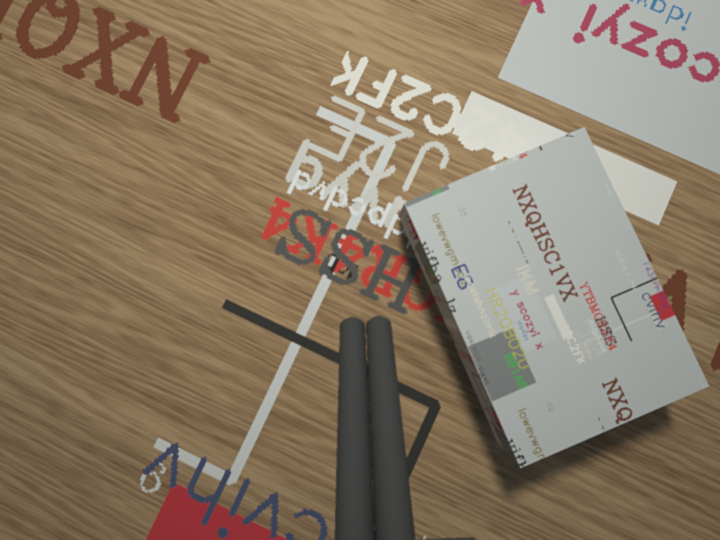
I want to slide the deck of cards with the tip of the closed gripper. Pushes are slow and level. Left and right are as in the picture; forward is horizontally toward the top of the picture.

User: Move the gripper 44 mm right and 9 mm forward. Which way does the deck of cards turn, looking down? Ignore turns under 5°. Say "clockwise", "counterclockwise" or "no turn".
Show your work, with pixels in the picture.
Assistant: The push goes from [365, 330] to [500, 301].
In the picture, it goes mostly right.
The center of mass is at [538, 292].
The push's line passes through the center of mass.
Pushing right, through the center of mass, slides it with almost no turn.
Answer: no turn

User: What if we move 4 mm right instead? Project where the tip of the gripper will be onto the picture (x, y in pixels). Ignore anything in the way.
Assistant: [378, 330]

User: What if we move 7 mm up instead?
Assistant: [365, 333]
